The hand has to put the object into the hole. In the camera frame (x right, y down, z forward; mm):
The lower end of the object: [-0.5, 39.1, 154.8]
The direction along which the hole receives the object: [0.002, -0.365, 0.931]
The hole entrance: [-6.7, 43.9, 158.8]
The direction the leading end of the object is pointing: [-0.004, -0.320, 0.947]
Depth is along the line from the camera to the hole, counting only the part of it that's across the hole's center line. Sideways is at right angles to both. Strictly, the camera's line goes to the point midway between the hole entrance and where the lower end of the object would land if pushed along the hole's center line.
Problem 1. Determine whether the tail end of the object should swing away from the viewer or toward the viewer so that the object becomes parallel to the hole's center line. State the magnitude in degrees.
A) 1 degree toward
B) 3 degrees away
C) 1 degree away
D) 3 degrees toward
B
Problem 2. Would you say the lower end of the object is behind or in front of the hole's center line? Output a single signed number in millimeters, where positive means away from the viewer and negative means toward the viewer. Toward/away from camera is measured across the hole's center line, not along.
-6.1
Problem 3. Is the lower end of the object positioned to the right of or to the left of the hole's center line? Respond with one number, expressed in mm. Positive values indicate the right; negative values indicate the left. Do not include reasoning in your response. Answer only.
+5.9
